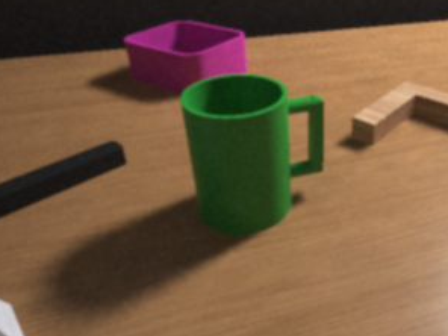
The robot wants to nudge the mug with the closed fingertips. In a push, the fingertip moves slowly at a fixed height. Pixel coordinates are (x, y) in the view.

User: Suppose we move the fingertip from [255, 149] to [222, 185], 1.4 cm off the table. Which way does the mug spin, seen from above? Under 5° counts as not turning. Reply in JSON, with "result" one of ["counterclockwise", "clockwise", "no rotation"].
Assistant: {"result": "counterclockwise"}
